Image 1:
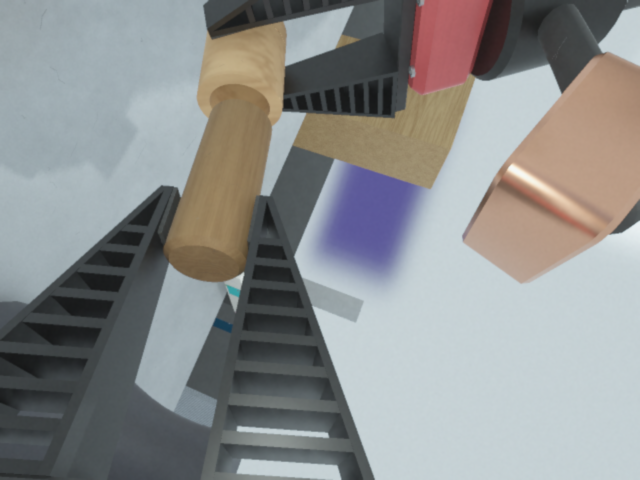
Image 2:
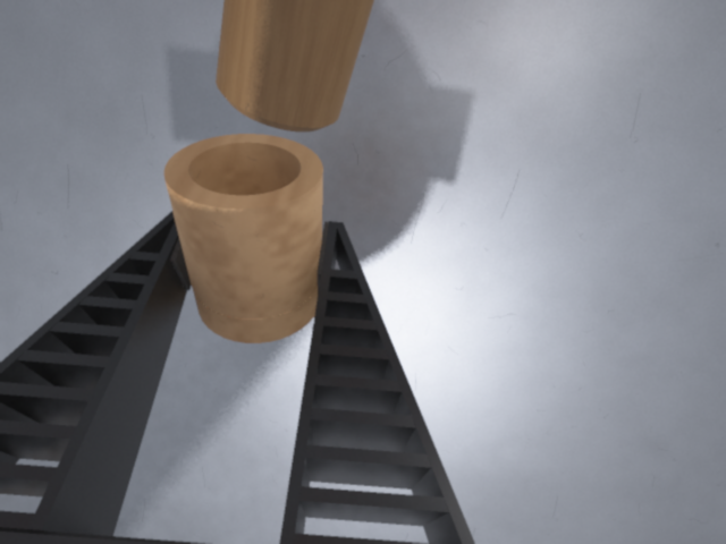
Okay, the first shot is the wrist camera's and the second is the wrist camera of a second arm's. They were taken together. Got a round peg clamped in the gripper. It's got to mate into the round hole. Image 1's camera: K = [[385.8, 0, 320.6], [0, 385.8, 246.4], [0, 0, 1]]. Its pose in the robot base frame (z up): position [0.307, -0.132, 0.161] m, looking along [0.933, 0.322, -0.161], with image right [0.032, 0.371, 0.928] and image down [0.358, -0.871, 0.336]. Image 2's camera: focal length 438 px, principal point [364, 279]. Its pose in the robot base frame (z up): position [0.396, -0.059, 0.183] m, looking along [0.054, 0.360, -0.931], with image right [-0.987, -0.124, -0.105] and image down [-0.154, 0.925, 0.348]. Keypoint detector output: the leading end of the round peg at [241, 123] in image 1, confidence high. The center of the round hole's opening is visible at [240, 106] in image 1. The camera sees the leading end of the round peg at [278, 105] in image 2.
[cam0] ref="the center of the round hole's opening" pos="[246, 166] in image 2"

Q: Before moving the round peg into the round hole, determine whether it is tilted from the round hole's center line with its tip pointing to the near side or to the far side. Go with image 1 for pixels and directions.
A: Far side

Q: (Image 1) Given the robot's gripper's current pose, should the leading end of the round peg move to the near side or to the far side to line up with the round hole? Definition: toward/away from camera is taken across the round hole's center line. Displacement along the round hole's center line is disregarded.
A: Far side

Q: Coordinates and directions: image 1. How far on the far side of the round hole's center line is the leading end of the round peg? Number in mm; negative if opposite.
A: -10.2

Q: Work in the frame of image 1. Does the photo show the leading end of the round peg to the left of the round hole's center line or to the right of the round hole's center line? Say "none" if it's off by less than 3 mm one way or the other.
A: none

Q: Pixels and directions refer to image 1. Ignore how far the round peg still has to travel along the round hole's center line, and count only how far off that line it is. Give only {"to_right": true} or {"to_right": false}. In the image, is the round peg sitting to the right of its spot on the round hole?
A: {"to_right": true}

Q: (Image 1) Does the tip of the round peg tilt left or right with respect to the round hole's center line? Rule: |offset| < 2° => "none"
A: Right

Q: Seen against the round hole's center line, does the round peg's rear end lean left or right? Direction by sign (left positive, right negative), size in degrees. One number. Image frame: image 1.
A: 5.5
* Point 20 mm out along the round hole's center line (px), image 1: [235, 148]
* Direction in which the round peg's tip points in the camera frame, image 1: [0.05, -0.82, 0.57]
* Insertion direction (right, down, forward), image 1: [0.02, -0.93, 0.36]
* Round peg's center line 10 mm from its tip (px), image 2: [289, 50]
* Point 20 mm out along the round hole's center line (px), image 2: [235, 69]
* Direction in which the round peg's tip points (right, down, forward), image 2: [-0.32, 0.70, 0.64]
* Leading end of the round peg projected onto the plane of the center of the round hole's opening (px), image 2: [282, 181]
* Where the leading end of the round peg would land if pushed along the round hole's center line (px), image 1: [245, 88]
